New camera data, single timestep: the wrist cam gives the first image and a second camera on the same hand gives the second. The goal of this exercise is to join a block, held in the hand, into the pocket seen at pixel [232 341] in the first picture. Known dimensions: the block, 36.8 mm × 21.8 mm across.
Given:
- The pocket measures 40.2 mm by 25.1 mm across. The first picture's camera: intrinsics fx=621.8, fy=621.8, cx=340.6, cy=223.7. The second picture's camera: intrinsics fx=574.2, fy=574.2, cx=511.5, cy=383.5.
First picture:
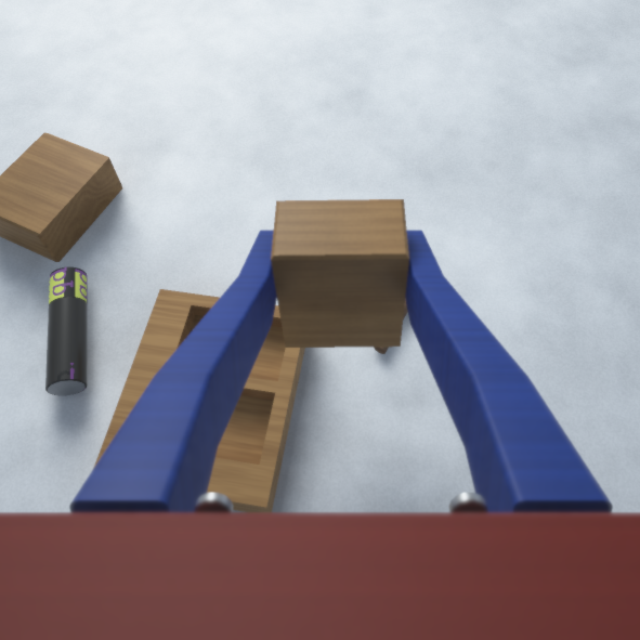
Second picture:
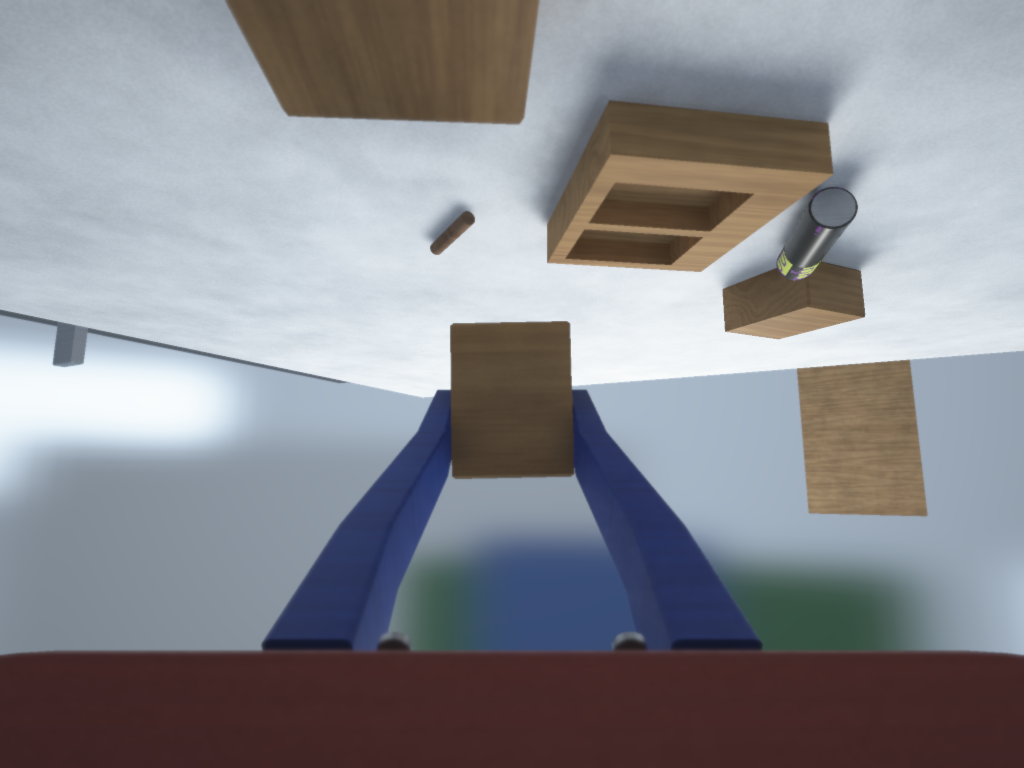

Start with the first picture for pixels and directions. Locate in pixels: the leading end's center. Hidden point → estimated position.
[342, 319]
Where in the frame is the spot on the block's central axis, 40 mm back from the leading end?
[340, 243]
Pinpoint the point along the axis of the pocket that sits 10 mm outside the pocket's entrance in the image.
[229, 330]
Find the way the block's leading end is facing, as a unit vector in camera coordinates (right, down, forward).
[0.02, 0.66, 0.75]
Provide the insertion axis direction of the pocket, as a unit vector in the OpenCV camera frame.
[0.00, 0.58, 0.81]
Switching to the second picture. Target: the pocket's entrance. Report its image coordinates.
[631, 248]
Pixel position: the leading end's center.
[510, 327]
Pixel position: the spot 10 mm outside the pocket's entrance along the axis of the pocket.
[632, 276]
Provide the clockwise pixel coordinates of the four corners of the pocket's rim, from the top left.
[584, 229], [703, 237], [670, 265], [565, 258]
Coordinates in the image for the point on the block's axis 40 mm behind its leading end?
[512, 451]
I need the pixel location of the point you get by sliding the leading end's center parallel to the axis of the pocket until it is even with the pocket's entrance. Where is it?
[510, 241]
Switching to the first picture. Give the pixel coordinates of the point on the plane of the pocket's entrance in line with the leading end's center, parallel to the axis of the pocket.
[342, 355]
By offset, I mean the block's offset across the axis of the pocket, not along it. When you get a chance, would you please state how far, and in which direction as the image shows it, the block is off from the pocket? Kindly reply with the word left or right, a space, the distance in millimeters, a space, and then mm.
right 39.4 mm
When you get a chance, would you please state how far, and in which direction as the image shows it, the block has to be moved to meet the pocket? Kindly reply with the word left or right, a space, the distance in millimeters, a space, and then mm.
left 39.4 mm
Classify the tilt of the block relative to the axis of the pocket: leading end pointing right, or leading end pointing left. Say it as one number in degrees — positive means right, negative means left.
0
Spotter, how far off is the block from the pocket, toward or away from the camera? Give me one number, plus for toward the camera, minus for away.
+13.9 mm
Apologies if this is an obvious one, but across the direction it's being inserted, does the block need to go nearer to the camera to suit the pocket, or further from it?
further
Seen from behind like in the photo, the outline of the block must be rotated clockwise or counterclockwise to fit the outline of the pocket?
clockwise
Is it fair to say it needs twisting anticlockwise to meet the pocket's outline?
No
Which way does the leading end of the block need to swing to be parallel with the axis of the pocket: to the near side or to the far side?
Far side
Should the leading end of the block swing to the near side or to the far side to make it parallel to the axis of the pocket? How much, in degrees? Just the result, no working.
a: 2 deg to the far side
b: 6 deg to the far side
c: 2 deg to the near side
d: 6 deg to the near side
b
